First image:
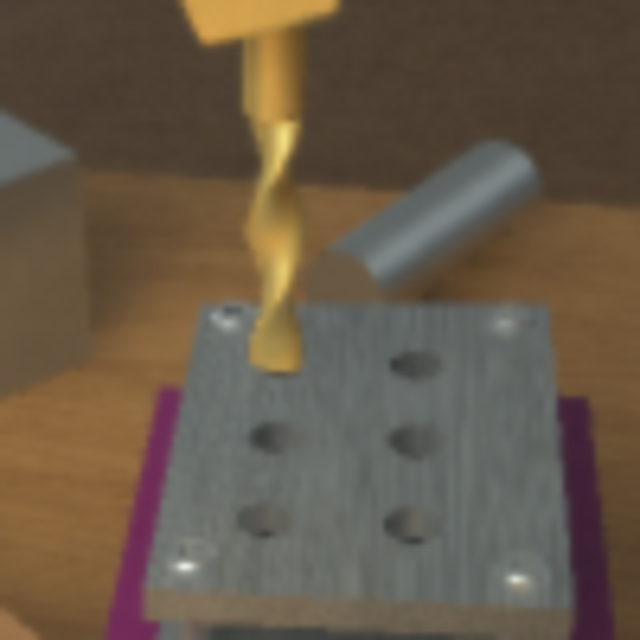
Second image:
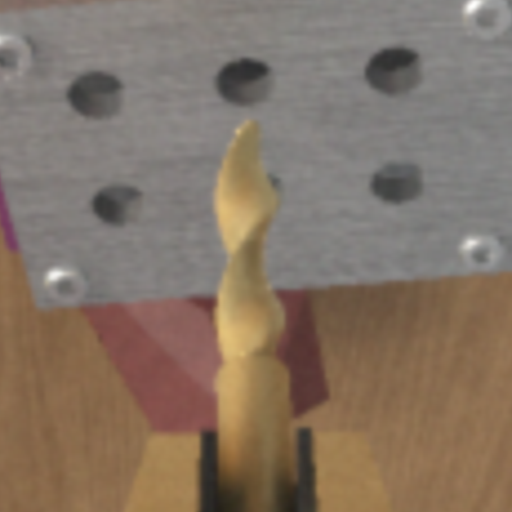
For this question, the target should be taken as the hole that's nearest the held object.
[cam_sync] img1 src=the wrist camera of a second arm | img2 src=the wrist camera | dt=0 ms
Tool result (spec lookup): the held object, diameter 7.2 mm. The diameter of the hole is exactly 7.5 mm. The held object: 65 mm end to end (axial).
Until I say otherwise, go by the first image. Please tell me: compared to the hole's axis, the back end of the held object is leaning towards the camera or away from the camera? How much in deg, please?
0°
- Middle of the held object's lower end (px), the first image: (275, 364)
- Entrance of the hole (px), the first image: (275, 437)
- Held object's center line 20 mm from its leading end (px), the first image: (275, 230)
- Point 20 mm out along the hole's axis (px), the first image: (275, 310)
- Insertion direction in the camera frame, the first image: [0.12, 0.77, 0.62]
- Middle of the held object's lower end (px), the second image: (246, 143)
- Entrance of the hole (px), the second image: (245, 82)
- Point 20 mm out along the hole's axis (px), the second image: (247, 190)
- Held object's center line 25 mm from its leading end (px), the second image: (250, 296)
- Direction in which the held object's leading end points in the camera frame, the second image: [-0.09, -0.72, 0.68]
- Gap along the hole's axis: 11.7 mm
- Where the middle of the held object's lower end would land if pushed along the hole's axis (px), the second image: (245, 82)
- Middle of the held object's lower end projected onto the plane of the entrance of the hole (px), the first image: (275, 437)
